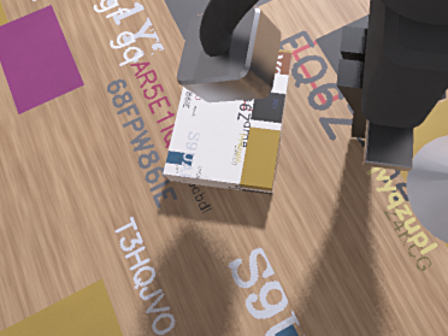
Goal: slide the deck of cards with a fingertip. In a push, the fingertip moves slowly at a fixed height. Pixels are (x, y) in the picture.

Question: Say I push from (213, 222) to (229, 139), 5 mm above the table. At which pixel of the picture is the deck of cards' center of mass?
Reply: (232, 114)

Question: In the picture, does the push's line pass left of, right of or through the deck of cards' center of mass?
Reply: Through it

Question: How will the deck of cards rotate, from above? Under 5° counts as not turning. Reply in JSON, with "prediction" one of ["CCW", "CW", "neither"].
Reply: {"prediction": "neither"}
